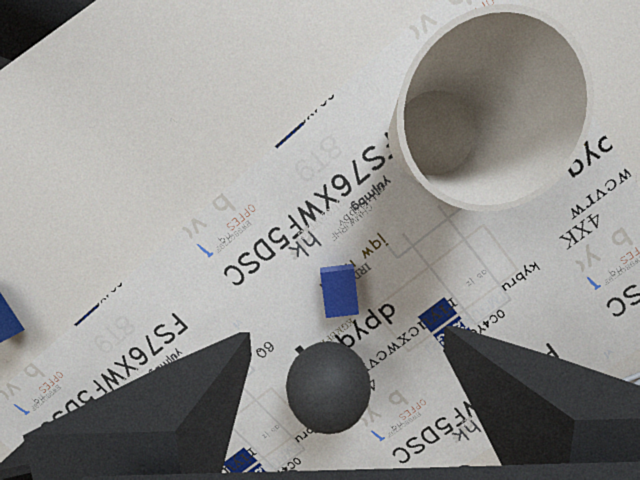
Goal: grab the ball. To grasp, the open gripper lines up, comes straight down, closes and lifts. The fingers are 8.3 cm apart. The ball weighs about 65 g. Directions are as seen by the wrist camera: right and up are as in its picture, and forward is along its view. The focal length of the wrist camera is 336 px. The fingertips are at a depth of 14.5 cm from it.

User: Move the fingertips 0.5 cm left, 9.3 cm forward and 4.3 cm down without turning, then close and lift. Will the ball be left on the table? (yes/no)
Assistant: no

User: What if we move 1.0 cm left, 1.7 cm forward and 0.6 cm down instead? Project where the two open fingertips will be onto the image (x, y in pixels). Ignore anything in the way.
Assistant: (238, 346) and (410, 341)

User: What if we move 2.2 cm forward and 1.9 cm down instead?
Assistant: (260, 368) and (427, 364)

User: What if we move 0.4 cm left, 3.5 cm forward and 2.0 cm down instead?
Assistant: (256, 360) and (411, 356)

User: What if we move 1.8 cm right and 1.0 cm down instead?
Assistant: (291, 368) and (484, 362)
